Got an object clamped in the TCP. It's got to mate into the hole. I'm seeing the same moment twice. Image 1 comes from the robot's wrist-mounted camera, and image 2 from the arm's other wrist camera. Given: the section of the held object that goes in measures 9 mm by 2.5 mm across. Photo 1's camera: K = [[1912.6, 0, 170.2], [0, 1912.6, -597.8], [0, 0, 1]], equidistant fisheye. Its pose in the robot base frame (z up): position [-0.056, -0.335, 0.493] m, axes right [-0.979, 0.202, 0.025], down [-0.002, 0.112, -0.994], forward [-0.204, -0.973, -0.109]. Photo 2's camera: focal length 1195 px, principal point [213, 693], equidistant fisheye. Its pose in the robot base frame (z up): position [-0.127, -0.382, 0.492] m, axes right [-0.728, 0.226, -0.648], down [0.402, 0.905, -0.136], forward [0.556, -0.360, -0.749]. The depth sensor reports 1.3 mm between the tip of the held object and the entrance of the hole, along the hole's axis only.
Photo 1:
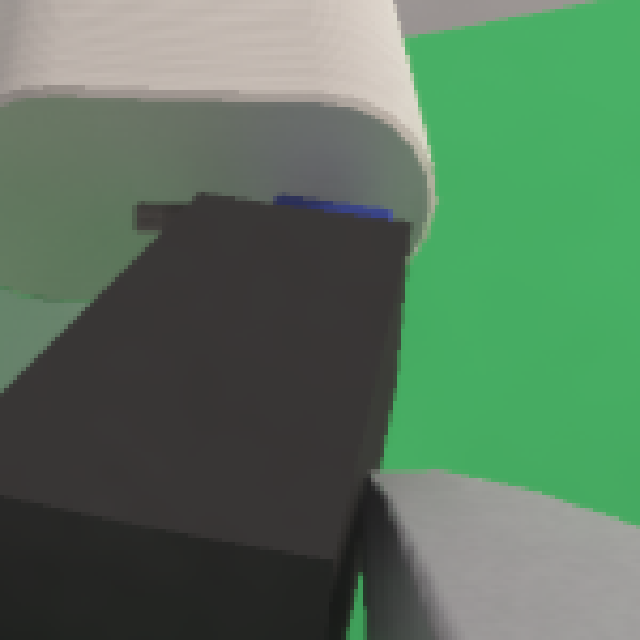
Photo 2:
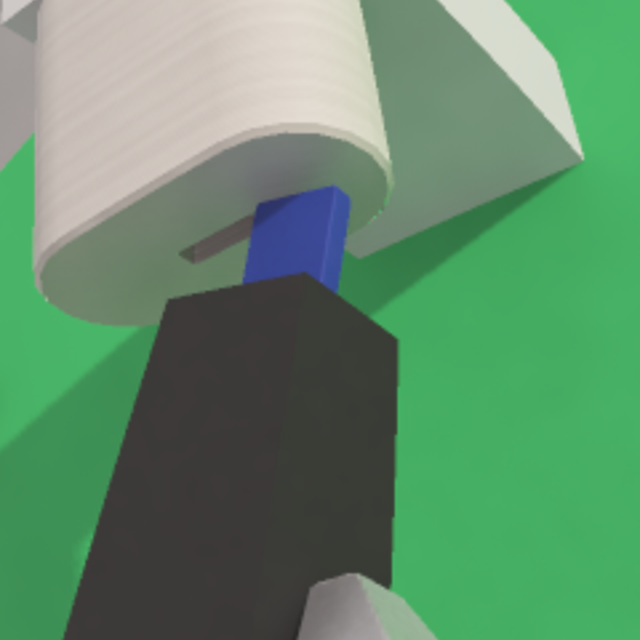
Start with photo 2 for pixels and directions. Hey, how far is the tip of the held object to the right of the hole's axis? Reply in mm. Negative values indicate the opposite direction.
+7.6

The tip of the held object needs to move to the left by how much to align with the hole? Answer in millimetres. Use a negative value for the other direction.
+7.6

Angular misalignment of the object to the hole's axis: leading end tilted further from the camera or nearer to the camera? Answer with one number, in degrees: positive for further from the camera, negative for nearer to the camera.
-7

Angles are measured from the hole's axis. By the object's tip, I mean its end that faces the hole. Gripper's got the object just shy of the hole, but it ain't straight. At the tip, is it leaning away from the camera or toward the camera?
Toward

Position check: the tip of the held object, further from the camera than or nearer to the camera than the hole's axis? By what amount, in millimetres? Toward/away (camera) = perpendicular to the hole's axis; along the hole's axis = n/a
Nearer, 6.9 mm

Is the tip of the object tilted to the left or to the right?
The tip is tilted to the right.
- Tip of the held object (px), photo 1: [333, 215]
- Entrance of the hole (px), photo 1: [196, 218]
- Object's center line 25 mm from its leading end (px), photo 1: [252, 387]
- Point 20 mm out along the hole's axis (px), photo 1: [196, 367]
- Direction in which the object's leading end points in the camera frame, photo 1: [0.28, -0.06, 0.96]
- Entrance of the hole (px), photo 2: [223, 239]
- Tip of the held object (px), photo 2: [303, 200]
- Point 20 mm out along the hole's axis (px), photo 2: [239, 426]
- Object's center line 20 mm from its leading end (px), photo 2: [268, 406]
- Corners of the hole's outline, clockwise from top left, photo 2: [175, 253], [252, 212], [271, 225], [195, 265]
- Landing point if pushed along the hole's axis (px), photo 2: [301, 188]
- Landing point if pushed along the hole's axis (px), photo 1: [332, 206]

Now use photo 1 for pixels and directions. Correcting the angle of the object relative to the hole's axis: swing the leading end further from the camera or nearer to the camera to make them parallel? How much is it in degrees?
Nearer, 4°

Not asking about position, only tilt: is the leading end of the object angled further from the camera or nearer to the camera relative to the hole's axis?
Further
